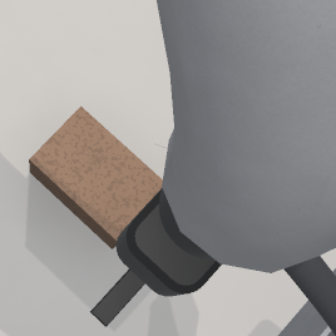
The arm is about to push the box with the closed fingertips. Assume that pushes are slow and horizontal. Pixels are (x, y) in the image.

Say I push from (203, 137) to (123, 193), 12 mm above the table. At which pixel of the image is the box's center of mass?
(96, 179)

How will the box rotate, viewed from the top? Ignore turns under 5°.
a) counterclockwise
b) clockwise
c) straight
b
